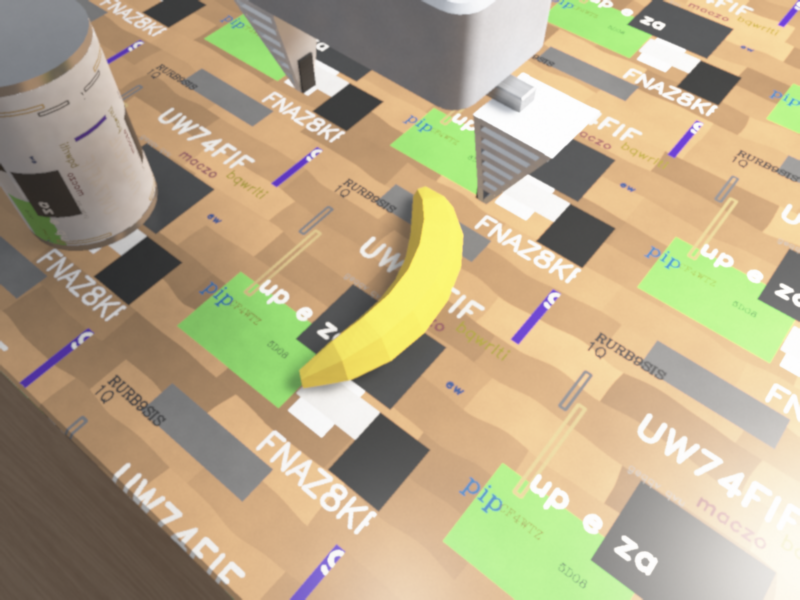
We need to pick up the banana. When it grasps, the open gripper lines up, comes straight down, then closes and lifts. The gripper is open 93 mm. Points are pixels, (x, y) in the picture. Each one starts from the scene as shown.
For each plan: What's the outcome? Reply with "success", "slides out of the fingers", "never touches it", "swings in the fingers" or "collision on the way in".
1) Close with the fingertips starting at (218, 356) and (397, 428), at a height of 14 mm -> never touches it
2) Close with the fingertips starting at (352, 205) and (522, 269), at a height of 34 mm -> never touches it
